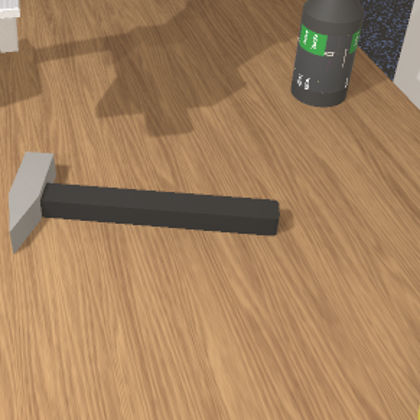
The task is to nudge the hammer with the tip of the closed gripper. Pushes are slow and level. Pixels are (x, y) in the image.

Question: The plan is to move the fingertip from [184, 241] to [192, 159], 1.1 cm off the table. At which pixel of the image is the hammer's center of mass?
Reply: [44, 195]

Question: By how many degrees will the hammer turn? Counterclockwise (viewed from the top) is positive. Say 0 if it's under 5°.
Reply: 35
